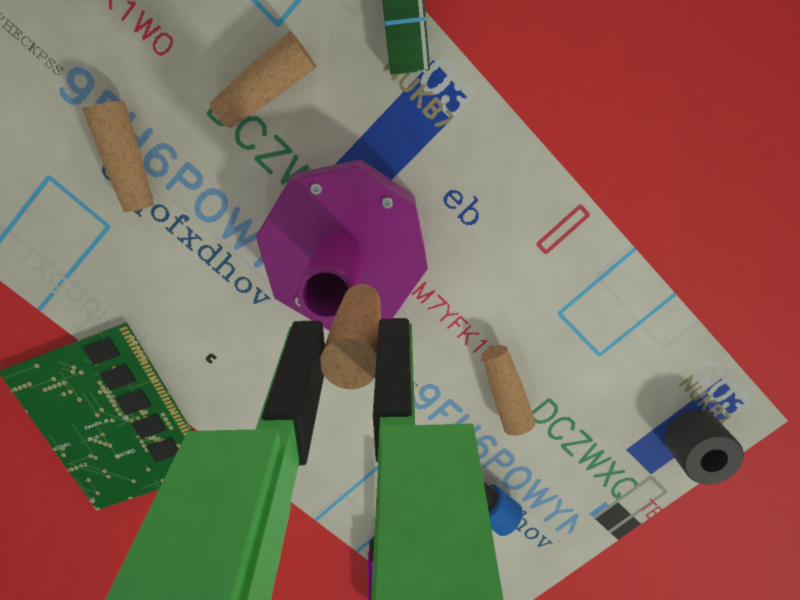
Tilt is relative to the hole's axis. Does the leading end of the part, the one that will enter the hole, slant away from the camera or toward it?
toward

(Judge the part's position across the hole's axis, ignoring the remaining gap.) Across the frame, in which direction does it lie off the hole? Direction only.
right

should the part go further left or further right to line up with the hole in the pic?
further left

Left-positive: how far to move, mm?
11.6 mm
